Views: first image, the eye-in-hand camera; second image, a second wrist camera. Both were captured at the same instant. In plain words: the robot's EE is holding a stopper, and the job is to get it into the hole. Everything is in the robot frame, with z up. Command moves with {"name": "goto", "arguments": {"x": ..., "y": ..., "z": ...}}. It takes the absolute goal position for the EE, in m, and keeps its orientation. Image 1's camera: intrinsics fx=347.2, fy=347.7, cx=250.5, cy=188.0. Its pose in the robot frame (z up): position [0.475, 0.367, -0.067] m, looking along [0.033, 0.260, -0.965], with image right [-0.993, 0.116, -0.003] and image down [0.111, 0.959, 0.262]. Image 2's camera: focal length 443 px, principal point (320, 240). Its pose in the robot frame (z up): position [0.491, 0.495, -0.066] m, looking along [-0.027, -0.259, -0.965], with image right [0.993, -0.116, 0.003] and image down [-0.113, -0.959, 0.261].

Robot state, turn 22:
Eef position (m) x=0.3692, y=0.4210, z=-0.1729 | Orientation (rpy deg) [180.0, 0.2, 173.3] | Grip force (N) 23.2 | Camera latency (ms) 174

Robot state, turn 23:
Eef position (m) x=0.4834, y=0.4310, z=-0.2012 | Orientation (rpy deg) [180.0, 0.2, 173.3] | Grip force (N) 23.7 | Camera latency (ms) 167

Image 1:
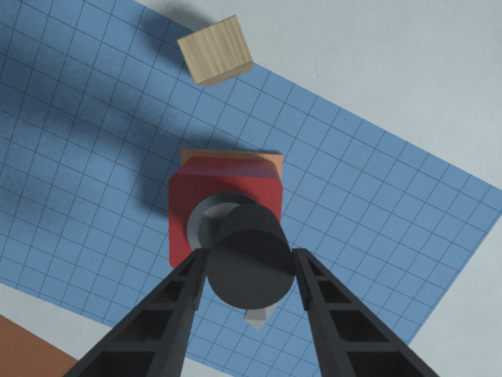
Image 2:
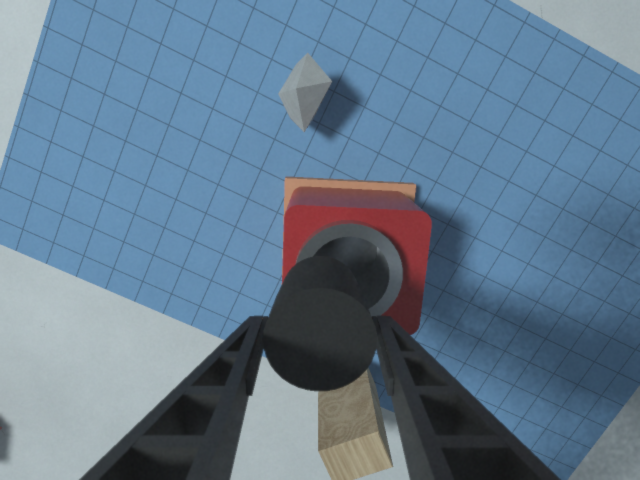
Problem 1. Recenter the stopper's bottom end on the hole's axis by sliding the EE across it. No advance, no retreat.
{"name": "goto", "arguments": {"x": 0.4952, "y": 0.4335, "z": -0.2012}}
